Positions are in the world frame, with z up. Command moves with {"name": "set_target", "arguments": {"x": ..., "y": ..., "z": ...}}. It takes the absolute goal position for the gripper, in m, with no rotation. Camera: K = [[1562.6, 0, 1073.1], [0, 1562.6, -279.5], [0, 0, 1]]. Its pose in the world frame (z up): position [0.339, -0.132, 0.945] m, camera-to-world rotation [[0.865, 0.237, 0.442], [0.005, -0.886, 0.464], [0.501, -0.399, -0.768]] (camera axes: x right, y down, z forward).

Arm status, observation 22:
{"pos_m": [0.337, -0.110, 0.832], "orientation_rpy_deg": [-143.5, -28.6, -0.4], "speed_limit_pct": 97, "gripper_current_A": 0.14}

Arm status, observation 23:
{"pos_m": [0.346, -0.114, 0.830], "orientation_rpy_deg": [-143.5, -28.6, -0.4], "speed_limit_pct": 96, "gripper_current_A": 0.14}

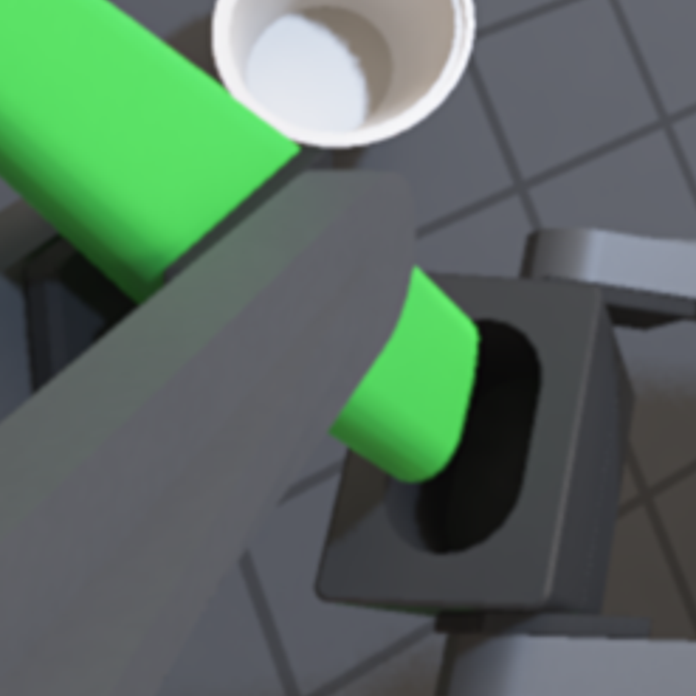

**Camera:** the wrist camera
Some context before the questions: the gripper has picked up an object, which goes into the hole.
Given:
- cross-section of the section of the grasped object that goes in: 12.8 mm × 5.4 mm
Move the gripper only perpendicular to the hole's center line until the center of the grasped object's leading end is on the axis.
{"name": "set_target", "arguments": {"x": 0.347, "y": -0.115, "z": 0.830}}

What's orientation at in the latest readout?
[-143.5, -28.6, -0.4]

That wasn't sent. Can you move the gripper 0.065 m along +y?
{"name": "set_target", "arguments": {"x": 0.346, "y": -0.049, "z": 0.830}}
